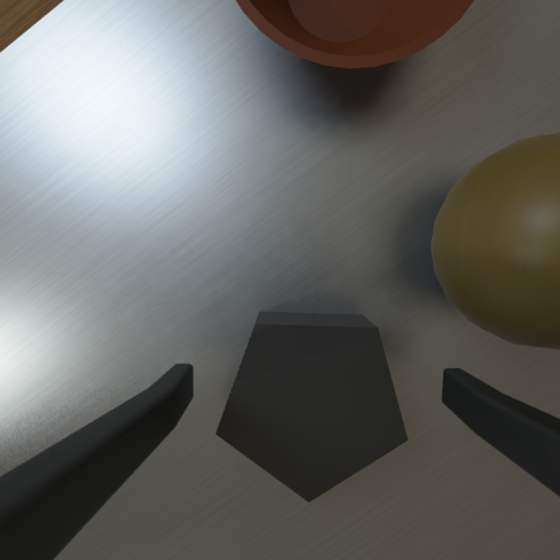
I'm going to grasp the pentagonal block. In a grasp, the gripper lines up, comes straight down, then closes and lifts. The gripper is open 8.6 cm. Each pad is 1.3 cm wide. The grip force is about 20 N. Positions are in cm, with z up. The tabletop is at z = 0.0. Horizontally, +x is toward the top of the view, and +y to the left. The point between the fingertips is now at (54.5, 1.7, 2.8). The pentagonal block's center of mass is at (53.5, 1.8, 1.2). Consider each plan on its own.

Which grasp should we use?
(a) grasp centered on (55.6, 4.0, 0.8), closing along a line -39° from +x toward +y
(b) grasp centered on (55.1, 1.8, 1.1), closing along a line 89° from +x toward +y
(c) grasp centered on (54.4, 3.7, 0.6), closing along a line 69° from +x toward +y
(b)

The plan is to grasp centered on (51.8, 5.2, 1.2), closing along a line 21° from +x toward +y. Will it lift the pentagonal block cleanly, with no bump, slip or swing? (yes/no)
no

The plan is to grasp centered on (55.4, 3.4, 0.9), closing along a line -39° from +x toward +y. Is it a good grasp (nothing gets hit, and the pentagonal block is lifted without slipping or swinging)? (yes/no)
yes

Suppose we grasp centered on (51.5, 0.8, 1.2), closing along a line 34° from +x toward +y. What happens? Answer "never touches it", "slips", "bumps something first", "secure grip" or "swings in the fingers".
bumps something first

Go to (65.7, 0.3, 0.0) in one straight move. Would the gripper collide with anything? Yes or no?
Yes

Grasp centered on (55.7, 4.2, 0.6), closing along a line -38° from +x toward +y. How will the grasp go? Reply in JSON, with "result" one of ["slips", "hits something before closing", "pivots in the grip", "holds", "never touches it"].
{"result": "slips"}

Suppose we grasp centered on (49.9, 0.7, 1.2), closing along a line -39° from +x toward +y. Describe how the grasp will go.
A finger catches its edge, and pushes it aside.

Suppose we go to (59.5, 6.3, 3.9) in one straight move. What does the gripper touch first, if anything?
Nothing

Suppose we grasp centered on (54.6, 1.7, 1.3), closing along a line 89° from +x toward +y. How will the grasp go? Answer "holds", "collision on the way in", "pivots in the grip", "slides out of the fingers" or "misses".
holds

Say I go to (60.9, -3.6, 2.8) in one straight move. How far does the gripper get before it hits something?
About 1.6 cm

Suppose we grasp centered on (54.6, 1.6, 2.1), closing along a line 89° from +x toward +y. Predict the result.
It's held firmly, and lifts cleanly.

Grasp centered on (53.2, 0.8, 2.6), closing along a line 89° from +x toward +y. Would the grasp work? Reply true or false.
false
